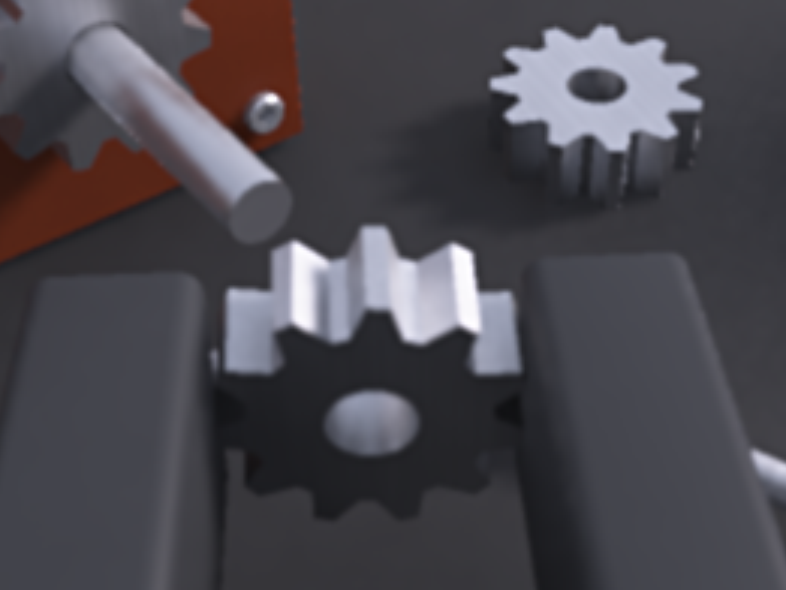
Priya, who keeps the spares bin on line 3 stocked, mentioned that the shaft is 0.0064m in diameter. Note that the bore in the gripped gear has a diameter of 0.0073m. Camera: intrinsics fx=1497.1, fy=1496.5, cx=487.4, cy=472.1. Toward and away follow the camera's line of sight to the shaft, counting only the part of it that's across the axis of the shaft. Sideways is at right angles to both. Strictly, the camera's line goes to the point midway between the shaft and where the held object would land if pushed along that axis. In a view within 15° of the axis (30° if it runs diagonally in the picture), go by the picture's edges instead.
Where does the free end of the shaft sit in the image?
(261, 212)

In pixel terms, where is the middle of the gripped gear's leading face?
(367, 344)

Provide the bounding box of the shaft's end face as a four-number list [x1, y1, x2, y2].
[229, 179, 291, 243]

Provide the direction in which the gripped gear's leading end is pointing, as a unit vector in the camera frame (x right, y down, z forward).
[-0.09, -0.77, 0.63]

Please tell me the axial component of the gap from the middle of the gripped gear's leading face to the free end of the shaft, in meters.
0.0187

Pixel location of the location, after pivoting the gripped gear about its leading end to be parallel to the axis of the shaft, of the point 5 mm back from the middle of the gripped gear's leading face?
(403, 380)

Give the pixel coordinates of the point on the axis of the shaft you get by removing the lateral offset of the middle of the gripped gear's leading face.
(383, 330)

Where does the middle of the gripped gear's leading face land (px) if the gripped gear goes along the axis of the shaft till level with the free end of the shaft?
(246, 225)

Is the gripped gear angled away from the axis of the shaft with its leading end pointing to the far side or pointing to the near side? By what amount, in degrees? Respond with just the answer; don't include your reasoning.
17° to the far side

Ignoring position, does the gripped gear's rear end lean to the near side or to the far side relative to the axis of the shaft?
near side

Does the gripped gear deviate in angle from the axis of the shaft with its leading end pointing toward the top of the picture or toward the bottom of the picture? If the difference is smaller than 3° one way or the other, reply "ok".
up

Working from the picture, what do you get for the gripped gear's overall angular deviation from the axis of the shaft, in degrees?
33
